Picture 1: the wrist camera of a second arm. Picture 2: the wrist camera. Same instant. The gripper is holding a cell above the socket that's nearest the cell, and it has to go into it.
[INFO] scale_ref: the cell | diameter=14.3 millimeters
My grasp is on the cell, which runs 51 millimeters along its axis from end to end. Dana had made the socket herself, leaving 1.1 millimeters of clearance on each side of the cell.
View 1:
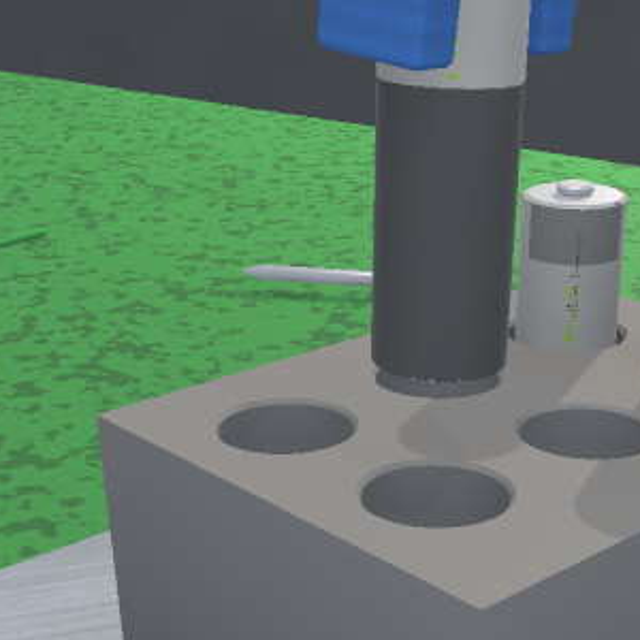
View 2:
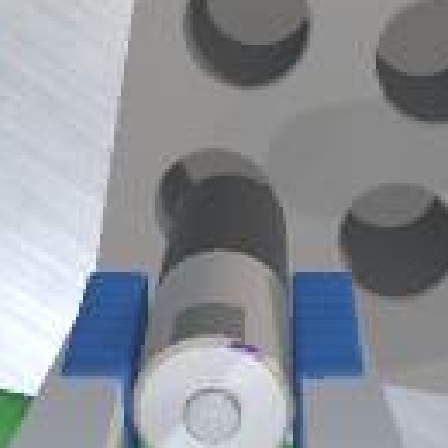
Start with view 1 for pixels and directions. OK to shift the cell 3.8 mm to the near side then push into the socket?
No. Swing the cell's rear end 2° to the near side, pivoting on its tip. Then make that move, and guide it straight in.
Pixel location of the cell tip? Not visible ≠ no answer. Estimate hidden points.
[438, 362]
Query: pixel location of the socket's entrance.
[435, 491]
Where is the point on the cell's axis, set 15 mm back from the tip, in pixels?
[444, 217]
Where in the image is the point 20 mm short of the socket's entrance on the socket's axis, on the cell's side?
[438, 311]
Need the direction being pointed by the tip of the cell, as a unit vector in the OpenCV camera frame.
[-0.04, 0.88, 0.48]
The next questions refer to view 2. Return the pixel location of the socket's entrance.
[213, 210]
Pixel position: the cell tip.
[229, 227]
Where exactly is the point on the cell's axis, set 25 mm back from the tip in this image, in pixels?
[222, 303]
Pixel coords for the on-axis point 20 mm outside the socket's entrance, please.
[198, 262]
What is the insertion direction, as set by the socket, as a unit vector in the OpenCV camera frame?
[0.05, -0.35, 0.94]
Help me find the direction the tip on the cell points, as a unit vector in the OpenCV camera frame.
[0.00, -0.35, 0.94]
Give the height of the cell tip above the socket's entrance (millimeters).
13.2
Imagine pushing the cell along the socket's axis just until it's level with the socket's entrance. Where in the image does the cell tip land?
[236, 195]
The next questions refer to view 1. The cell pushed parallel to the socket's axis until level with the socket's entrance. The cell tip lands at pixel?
[436, 477]
